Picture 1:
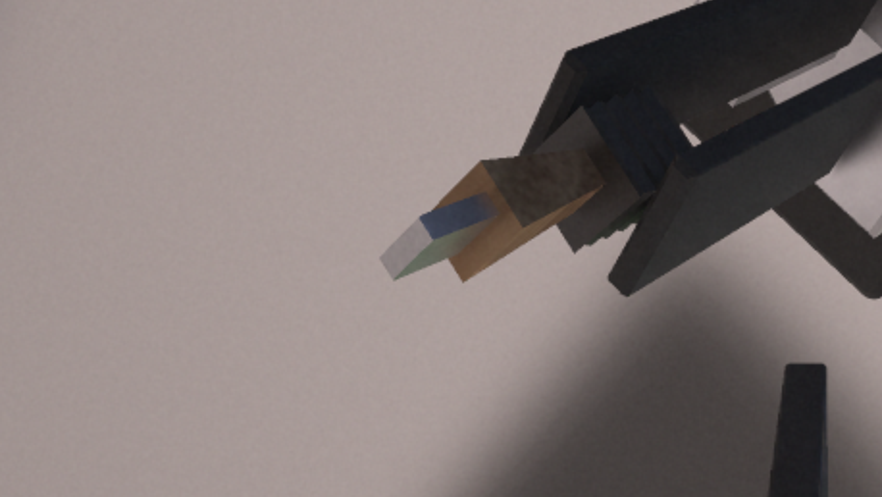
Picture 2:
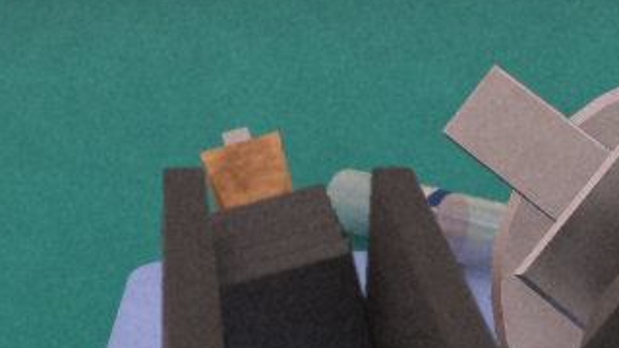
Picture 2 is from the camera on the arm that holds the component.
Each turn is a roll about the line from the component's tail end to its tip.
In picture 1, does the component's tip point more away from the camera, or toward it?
toward

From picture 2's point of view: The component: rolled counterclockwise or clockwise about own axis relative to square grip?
counterclockwise

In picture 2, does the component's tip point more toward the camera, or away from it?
away
